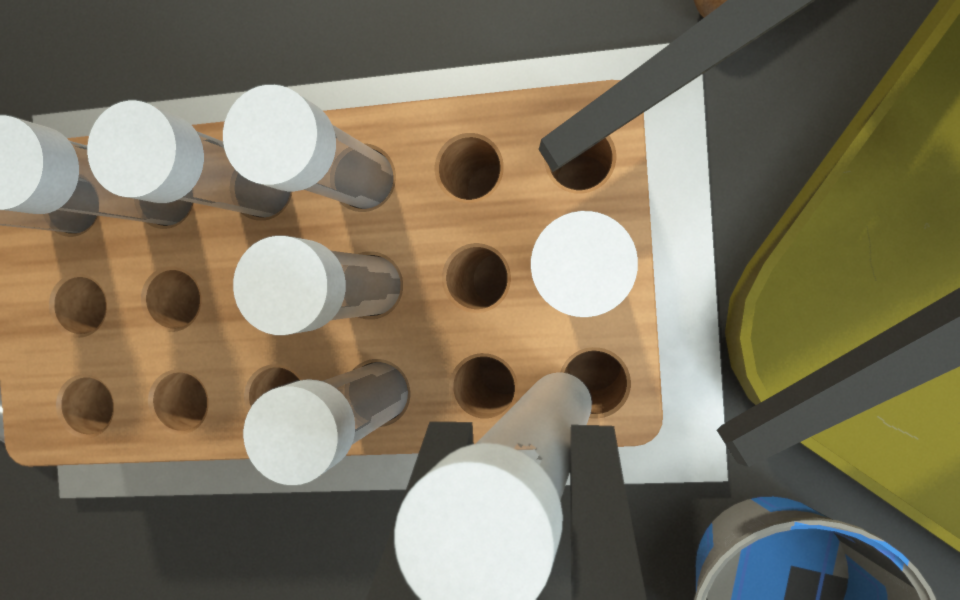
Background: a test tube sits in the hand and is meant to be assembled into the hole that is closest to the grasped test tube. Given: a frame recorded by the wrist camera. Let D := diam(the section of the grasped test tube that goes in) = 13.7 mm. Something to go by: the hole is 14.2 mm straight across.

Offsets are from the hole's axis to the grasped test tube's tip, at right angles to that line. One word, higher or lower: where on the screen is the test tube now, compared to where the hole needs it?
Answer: lower
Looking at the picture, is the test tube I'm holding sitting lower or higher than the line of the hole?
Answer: lower
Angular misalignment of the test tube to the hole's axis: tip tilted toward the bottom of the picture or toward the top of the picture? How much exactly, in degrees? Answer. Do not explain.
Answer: Up, 0.2°
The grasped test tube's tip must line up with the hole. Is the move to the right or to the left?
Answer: Right
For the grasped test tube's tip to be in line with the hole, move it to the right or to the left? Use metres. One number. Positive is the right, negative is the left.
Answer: 0.007
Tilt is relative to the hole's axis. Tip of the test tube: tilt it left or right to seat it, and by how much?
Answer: Left by 3.0°
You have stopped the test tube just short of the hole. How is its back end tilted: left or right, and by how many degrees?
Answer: Left, 3.0°
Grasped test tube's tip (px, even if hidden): [560, 403]
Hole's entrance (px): [594, 382]
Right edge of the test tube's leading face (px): [588, 404]
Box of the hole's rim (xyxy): [562, 351, 627, 414]
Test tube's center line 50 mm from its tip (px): [528, 454]
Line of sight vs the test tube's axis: 10.7°
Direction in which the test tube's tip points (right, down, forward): [0.20, -0.02, 0.98]
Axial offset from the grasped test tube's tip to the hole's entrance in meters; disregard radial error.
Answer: Unclear when looking along the axis: about 0.000 to 0.017 m. A side view would settle it.
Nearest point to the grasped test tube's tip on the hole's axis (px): [594, 384]
